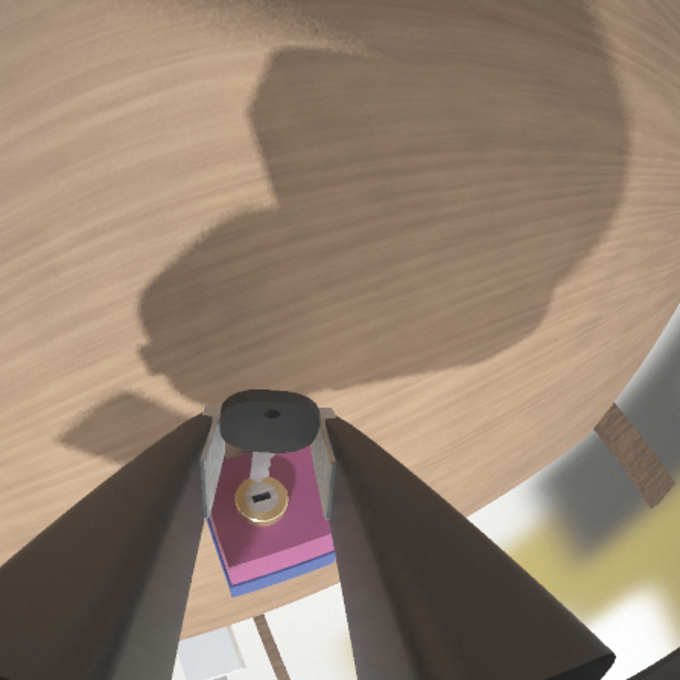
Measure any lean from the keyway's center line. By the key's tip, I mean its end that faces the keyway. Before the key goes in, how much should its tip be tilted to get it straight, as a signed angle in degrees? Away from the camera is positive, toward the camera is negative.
-6°
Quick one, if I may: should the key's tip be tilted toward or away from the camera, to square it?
Toward
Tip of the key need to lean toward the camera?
Yes
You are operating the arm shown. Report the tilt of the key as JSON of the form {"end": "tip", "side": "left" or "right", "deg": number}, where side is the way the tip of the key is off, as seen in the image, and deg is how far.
{"end": "tip", "side": "left", "deg": 3}
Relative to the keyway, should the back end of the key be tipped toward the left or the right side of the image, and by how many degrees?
Toward the left side, 3 degrees
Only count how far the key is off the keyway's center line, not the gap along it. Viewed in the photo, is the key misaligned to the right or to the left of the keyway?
Left
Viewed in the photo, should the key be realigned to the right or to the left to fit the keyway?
Right
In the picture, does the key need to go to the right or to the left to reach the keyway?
It needs to go to the right.
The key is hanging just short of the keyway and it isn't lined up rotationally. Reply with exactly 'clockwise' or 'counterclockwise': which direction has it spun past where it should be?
clockwise
